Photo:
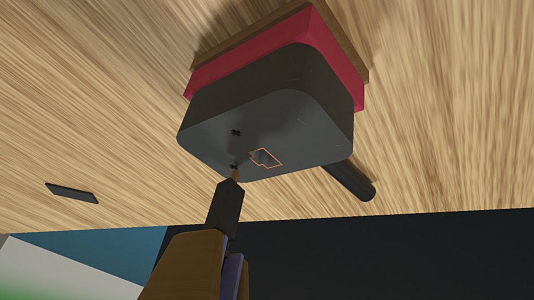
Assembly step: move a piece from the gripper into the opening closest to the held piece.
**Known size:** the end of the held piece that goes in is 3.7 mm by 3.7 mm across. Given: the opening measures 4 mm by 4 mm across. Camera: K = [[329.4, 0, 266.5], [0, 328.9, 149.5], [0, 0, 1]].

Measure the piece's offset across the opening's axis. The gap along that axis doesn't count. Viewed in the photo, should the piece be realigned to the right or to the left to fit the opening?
Left
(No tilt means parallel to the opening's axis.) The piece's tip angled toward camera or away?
away
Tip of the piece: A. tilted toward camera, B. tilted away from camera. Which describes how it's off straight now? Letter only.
B
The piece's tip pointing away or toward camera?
away
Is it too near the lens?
Yes
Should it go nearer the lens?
No
